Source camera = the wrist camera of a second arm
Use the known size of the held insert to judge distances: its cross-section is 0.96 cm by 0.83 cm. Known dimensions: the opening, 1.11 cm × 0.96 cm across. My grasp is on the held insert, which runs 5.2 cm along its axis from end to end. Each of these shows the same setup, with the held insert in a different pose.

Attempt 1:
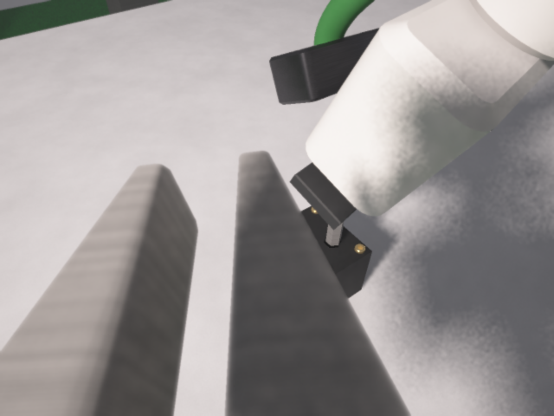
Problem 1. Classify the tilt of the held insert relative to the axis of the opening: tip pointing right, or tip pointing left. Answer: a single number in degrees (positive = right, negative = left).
0

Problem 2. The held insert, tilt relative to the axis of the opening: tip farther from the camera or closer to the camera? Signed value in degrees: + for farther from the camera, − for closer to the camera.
0

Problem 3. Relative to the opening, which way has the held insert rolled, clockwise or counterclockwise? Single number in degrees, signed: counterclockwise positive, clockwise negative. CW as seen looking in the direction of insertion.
0

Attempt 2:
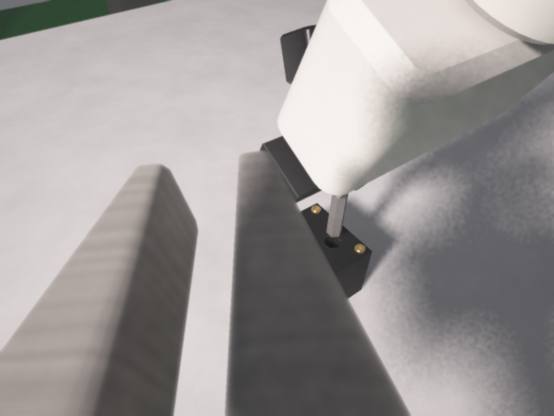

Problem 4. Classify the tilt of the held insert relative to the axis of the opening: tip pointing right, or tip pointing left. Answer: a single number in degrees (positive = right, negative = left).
0

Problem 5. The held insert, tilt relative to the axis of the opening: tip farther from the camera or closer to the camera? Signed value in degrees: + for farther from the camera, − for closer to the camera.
0

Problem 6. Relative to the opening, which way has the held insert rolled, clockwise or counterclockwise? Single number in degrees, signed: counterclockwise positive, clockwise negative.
0

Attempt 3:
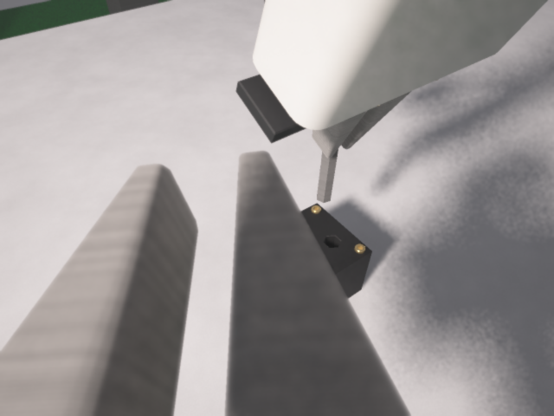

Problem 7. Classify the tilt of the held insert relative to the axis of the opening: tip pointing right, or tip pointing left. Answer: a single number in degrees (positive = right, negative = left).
-1

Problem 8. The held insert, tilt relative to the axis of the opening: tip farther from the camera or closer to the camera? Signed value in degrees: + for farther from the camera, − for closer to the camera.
-1

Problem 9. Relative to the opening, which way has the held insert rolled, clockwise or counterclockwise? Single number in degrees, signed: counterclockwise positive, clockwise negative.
18

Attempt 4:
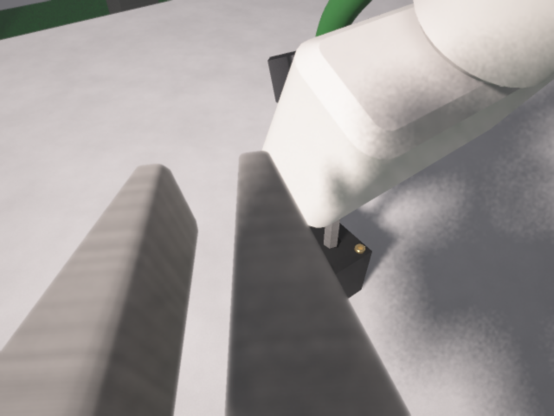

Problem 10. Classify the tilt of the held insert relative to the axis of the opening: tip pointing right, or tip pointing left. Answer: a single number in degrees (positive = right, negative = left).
2

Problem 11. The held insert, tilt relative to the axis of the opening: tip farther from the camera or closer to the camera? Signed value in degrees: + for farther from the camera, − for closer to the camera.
2

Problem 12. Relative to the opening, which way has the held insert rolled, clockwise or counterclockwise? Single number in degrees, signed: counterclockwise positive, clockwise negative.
11

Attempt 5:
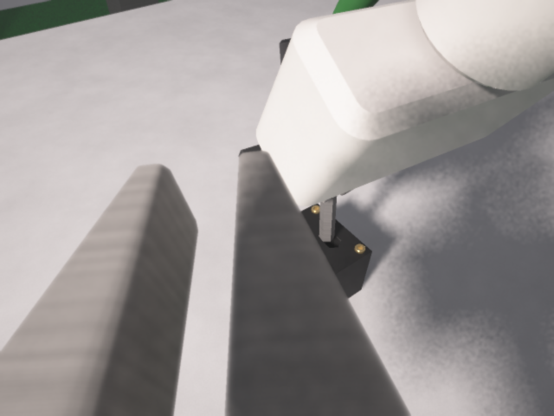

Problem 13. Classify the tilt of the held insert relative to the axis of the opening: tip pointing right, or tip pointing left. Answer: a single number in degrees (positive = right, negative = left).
4

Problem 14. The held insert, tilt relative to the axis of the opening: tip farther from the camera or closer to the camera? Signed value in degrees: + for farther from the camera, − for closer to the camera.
-3

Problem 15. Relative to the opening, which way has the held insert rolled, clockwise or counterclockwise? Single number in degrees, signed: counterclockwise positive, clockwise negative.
-11

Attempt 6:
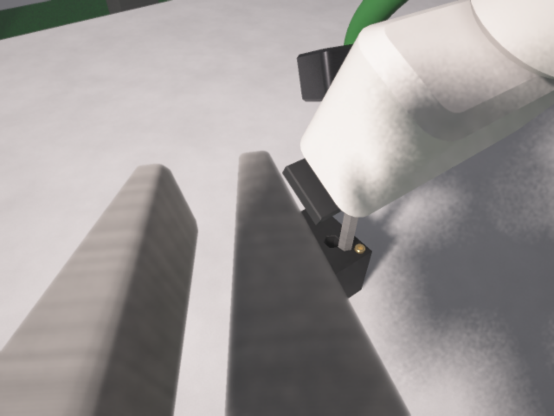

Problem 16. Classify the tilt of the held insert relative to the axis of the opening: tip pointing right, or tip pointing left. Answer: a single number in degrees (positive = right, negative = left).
0

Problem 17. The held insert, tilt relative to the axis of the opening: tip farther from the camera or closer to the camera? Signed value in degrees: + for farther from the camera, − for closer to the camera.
-3

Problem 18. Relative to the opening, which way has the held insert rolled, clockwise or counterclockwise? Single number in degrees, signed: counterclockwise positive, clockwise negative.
9

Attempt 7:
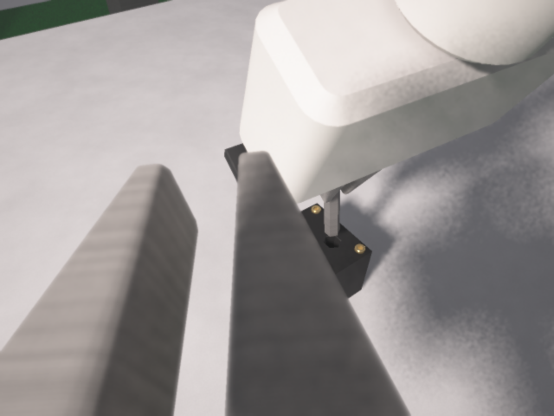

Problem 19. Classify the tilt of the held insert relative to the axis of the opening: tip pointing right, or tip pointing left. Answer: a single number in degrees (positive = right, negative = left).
6

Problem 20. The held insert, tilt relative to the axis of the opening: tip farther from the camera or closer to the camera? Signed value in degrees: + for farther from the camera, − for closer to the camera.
6

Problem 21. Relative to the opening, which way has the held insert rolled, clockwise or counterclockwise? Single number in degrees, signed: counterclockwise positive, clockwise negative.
3

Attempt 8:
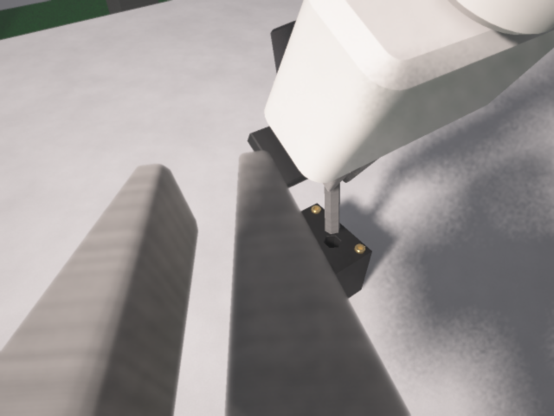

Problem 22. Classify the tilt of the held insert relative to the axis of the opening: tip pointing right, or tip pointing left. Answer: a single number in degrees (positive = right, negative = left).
7

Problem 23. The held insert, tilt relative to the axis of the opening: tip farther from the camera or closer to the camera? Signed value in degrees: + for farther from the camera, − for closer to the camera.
-5

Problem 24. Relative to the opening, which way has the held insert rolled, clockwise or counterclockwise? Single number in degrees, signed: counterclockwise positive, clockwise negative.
8
